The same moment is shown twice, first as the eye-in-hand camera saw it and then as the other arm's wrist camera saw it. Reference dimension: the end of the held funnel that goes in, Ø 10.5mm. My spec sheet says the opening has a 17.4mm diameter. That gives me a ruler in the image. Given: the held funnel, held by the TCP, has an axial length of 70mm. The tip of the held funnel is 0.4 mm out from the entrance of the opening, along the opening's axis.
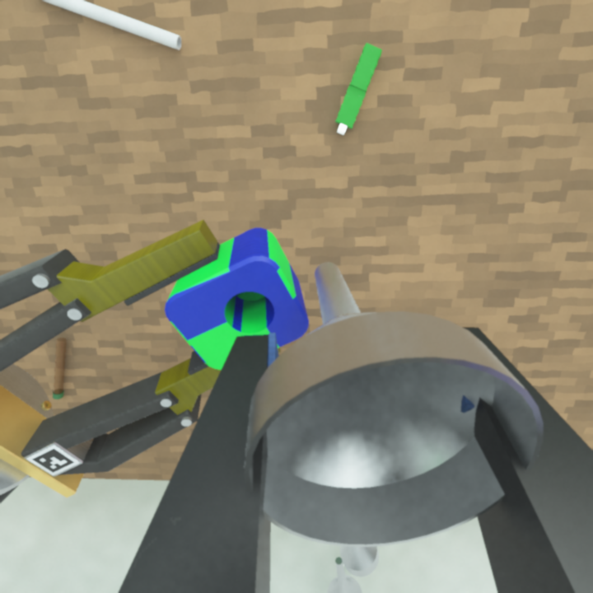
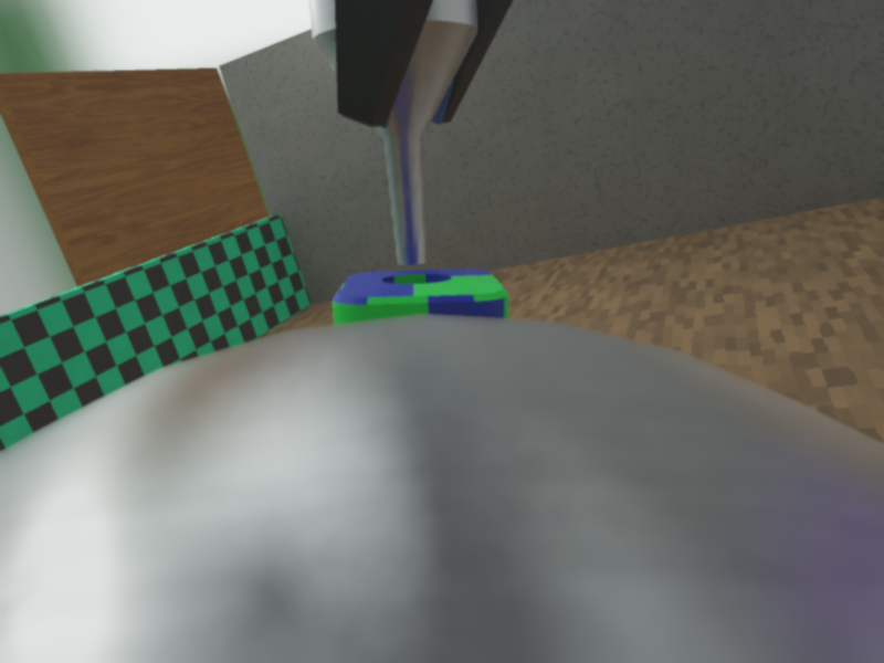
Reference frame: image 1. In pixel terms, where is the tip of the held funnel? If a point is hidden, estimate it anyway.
(327, 273)

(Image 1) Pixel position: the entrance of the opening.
(249, 313)

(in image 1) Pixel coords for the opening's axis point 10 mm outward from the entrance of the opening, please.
(249, 329)

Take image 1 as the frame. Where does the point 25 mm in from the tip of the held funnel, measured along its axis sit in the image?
(339, 312)

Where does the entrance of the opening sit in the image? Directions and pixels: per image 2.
(416, 278)

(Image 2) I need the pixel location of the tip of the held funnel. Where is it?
(412, 262)

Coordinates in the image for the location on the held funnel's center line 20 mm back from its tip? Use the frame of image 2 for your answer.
(406, 190)

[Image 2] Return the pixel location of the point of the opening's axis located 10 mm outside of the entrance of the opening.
(415, 236)

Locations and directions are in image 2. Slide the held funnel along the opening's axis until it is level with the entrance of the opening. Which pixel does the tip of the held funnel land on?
(412, 263)

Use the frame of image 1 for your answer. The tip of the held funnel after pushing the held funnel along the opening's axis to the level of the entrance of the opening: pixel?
(326, 273)

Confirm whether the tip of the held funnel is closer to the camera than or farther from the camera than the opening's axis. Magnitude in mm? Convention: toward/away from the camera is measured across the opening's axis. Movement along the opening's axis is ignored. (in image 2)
30.3 mm farther

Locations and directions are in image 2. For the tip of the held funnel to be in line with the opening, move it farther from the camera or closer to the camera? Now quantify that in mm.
30.3 mm closer

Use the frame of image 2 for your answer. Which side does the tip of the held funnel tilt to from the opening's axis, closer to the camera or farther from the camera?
Farther

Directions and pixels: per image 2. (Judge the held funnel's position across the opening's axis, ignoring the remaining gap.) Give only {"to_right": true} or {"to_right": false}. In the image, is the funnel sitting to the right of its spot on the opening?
{"to_right": false}

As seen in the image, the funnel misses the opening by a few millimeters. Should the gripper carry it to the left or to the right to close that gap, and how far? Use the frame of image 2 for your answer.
To the right, 1.1 mm

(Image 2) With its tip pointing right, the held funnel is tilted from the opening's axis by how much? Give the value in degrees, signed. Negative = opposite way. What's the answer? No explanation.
2

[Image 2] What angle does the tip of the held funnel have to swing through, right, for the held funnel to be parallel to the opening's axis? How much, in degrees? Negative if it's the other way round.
-2

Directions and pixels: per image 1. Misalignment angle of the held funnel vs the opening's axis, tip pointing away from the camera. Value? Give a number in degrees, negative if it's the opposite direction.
1

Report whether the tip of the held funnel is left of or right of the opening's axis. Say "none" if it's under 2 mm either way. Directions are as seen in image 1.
Right

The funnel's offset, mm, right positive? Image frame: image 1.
28.4 mm
